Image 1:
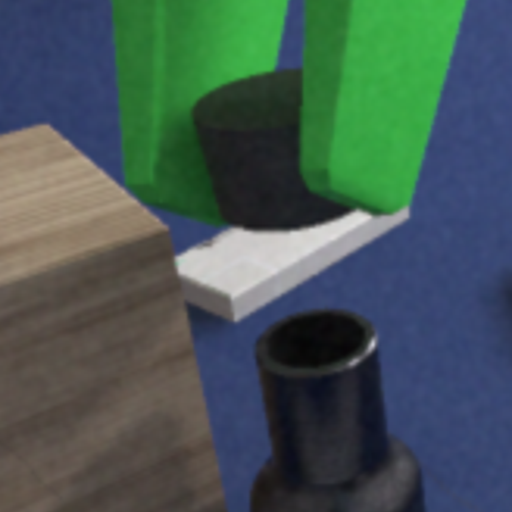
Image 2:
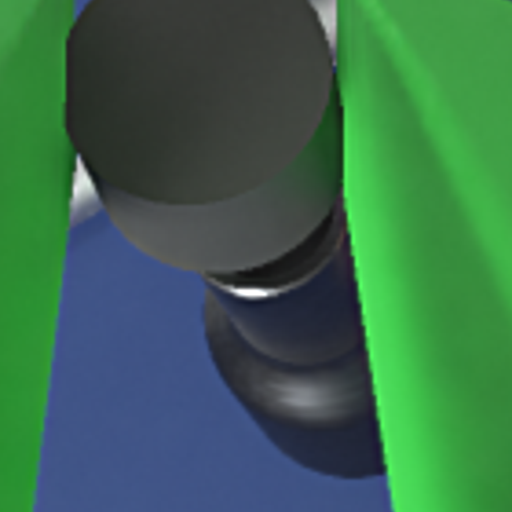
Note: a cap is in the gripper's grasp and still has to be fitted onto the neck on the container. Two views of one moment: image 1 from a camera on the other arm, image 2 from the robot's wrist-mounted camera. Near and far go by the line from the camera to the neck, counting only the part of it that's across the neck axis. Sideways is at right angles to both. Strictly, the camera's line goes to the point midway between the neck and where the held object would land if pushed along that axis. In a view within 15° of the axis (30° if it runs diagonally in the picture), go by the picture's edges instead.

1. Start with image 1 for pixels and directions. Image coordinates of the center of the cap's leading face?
(301, 196)
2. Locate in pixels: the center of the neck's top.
(315, 339)
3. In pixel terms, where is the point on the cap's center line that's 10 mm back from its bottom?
(285, 130)
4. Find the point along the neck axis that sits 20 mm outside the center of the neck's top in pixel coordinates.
(298, 219)
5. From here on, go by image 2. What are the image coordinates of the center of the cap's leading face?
(220, 149)
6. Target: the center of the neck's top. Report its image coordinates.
(261, 205)
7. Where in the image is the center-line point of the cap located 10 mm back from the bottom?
(202, 98)
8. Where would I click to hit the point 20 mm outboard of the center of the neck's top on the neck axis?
(207, 117)
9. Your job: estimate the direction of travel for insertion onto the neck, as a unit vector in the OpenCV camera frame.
[0.27, 0.54, 0.80]
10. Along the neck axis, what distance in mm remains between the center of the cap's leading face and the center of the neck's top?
21.5 mm
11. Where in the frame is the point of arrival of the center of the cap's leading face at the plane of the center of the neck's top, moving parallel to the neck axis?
(277, 242)
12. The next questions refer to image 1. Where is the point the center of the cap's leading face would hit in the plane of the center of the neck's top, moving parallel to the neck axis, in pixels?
(319, 324)
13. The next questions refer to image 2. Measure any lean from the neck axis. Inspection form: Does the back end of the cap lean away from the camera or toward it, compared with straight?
The back end leans 3° toward the camera.
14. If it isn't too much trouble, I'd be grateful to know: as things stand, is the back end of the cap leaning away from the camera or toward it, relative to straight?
Toward
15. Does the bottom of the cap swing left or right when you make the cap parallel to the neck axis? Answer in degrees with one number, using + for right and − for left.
5
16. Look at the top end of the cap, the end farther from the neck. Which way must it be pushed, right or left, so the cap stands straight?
Left
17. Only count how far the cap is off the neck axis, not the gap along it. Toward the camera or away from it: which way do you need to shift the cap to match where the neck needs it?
Away
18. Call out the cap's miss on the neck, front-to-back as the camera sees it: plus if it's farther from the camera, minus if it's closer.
-3.8 mm
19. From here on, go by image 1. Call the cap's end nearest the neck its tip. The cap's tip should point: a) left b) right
a
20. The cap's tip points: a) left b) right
b
